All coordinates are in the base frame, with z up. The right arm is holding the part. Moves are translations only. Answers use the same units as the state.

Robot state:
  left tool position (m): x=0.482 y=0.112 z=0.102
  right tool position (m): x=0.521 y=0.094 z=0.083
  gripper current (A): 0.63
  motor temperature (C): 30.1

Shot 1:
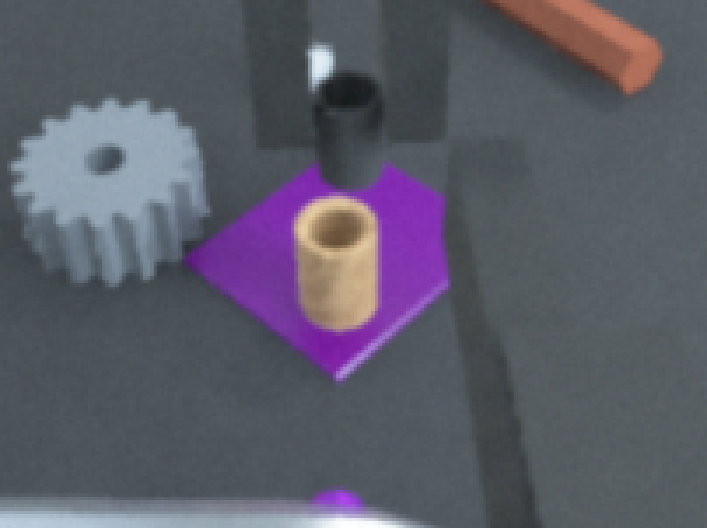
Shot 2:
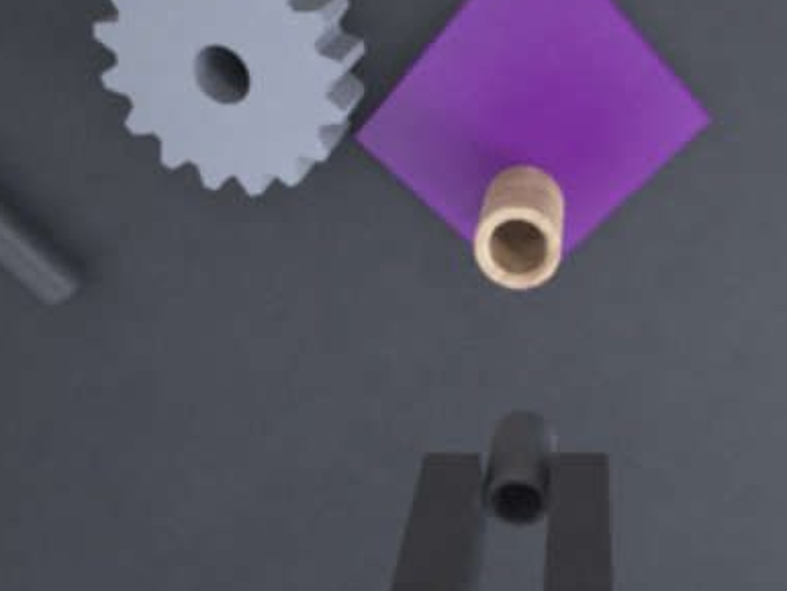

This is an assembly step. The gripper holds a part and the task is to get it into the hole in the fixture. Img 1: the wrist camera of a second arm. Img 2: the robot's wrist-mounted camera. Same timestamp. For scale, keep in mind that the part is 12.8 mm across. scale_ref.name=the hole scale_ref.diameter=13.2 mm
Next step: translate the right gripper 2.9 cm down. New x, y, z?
x=0.521 y=0.094 z=0.054
